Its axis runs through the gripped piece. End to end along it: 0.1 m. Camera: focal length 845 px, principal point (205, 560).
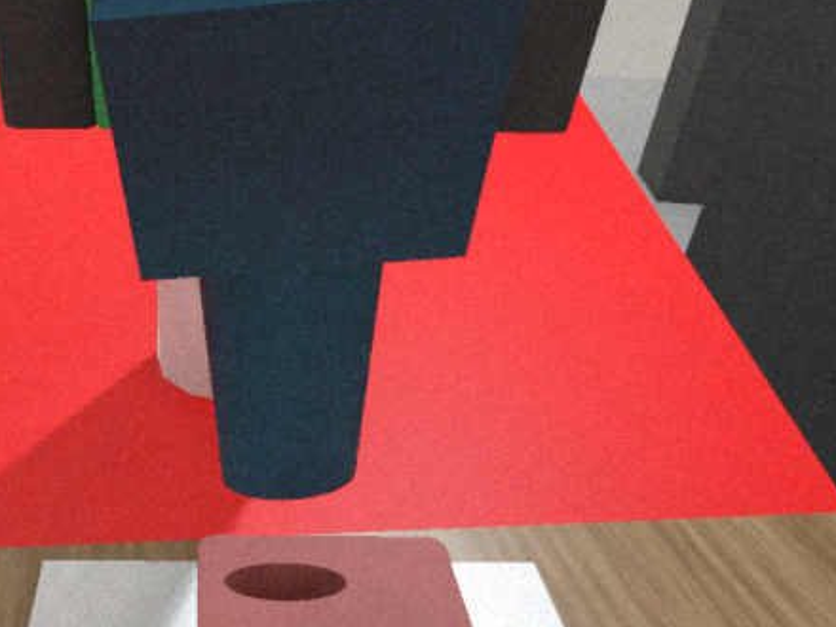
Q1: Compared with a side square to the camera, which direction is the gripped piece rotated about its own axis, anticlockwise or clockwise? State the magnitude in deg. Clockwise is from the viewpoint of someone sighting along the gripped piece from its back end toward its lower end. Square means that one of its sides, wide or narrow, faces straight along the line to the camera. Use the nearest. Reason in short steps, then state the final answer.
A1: Across its lower end, its midline runs from (230, 481) to (347, 474)
Square to the camera, that would run from (230, 477) to (347, 477)
So it's rolled about 4° anticlockwise
So: 4° anticlockwise
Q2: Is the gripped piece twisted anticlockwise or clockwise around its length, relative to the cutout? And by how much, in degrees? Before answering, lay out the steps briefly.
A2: Across its lower end, its midline runs from (230, 481) to (347, 474)
Matched to the cutout, that would run from (230, 481) to (347, 474)
So it's rolled about 0°
So: 0°
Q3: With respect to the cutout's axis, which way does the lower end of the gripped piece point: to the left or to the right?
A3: Right
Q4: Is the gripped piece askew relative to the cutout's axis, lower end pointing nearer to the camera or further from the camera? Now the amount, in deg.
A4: 23° further
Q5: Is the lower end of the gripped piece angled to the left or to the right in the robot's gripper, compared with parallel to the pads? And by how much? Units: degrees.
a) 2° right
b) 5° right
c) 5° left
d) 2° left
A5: b
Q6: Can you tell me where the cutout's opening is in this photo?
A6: (285, 581)
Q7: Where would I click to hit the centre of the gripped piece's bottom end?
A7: (288, 477)
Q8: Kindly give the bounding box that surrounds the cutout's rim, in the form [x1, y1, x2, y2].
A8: [225, 563, 346, 601]
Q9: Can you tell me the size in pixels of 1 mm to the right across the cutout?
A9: 4.7
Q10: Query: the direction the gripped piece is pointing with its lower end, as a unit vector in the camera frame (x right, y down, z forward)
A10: [0.08, 0.46, 0.88]
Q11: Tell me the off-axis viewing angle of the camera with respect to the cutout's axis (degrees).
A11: 49
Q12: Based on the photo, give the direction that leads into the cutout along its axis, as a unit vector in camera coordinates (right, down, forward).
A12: [-0.01, 0.76, 0.64]
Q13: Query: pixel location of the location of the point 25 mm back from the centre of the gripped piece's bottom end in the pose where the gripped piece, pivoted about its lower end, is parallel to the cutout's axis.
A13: (298, 360)
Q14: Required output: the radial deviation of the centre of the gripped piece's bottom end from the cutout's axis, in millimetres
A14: 1.3
